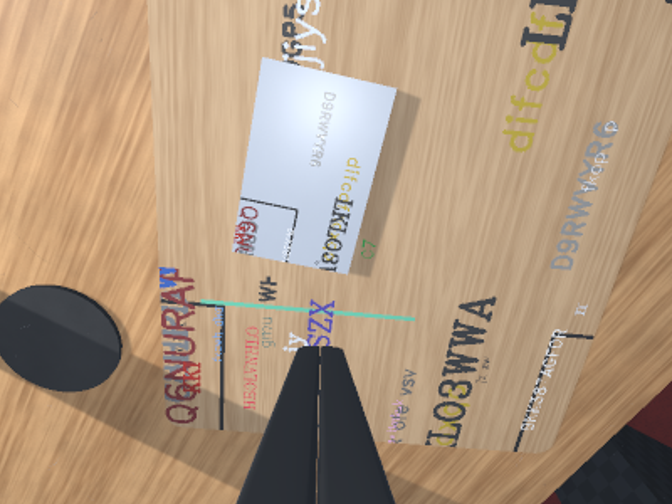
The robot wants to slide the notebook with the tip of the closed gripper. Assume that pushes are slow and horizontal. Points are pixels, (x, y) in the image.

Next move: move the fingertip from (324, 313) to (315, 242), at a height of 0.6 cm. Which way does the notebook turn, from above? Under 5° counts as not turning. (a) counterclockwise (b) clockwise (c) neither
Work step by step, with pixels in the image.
In the image, it goes mostly up.
The center of mass is at (309, 173).
The push's line passes through the center of mass.
Pushing up, through the center of mass, slides it with almost no turn.
Answer: c
